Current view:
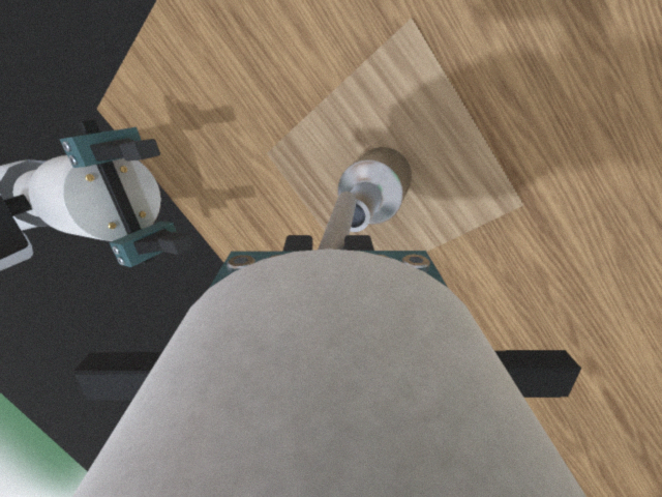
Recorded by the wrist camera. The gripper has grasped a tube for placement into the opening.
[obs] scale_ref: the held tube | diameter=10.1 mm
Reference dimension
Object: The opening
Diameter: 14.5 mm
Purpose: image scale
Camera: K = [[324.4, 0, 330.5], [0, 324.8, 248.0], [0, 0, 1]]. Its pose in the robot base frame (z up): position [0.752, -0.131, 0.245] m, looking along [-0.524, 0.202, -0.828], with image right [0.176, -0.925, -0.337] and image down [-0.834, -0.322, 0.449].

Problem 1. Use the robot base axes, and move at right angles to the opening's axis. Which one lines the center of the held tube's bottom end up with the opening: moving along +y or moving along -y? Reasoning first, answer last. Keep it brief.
Move right ≈ 2.6 mm, along [0.19, -0.98, 0.00]
Move toward the bottom of the picture ≈ 9.1 mm, along [-0.98, -0.19, 0.00]
y: 2.6 × -0.98 + 9.1 × -0.19 = -4.3 mm
So: -y
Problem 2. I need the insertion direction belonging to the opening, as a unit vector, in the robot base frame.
[0.00, 0.00, -1.00]
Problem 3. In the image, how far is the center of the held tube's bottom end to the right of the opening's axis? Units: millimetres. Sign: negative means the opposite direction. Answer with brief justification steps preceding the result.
Tip at (346,200), opening at (352,215)
Gap along the axis ≈ 2.9 mm
Pushed straight in, it lands at (348,199)
Its miss has a component of 4.6 px left
Scale that way ≈ 1.79 px/mm
Offset = 4.6 / 1.79 = 2.6 mm
So: -2.6
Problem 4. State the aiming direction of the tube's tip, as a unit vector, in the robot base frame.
[-0.06, 0.19, -0.98]
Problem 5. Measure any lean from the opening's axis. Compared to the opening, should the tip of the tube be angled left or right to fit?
Right.
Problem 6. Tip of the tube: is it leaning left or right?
Left.
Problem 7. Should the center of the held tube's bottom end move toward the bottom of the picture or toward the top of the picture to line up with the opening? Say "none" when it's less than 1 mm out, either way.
Down
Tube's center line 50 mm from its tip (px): (334,242)
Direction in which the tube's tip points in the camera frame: [0.14, -0.45, 0.88]
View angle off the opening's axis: 27°
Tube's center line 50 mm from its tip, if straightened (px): (309,241)
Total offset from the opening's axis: 9.4 mm
